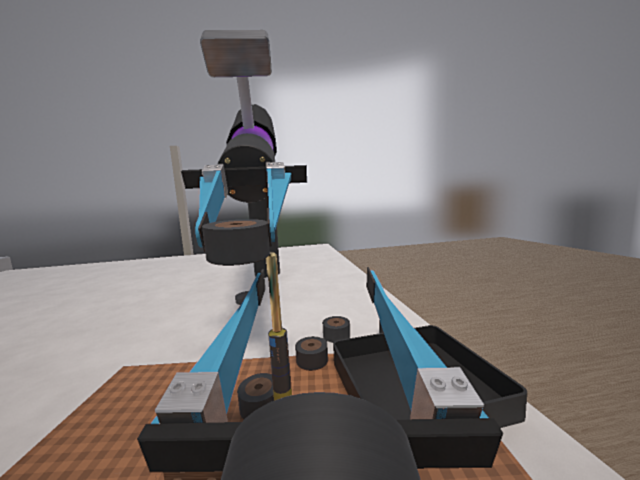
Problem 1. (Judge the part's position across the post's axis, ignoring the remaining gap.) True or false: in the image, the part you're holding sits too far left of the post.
True

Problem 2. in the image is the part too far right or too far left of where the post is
too far left

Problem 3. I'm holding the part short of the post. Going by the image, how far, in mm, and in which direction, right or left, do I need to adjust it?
21.7 mm, right

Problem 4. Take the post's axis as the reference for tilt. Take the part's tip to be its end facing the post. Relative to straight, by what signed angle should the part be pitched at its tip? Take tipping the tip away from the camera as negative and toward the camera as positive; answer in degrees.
+4°

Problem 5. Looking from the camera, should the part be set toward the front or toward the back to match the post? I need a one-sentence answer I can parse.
It should be set toward the back.

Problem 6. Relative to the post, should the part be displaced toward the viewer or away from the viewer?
Away from the viewer

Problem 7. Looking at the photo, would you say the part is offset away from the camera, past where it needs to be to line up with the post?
No
